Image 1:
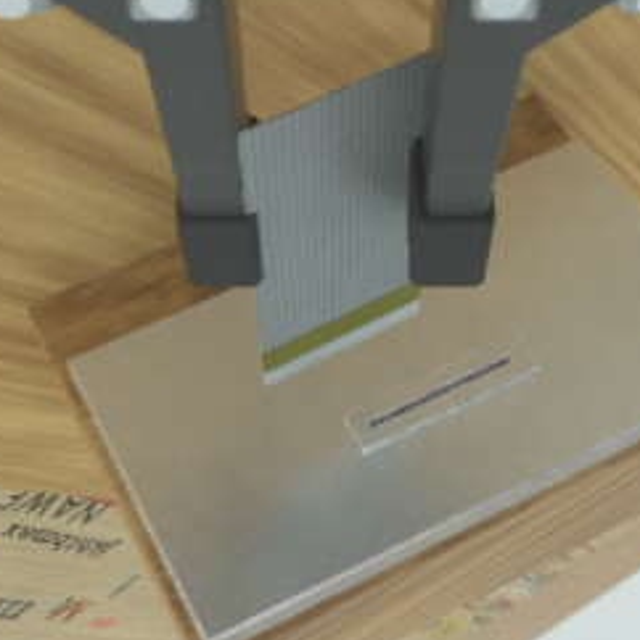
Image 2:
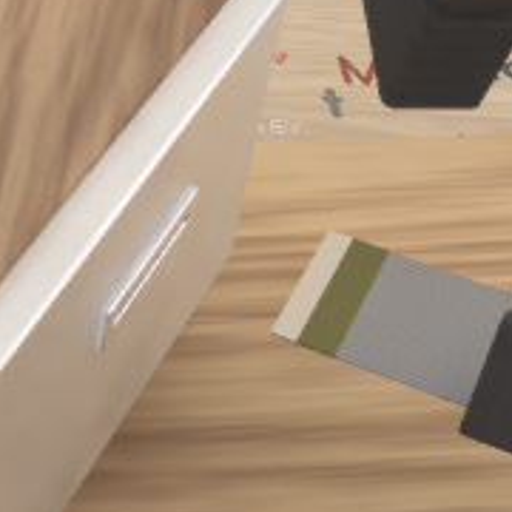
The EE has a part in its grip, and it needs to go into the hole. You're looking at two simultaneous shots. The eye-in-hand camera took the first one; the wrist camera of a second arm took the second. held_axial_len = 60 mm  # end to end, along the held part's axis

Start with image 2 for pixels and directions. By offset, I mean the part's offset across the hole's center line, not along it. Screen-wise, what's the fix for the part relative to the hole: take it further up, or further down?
Take it further down on the screen.
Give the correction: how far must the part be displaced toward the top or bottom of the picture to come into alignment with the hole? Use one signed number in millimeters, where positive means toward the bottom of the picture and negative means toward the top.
+6.0 mm
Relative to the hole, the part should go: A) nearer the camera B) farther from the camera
A
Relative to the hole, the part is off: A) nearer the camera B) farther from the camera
B
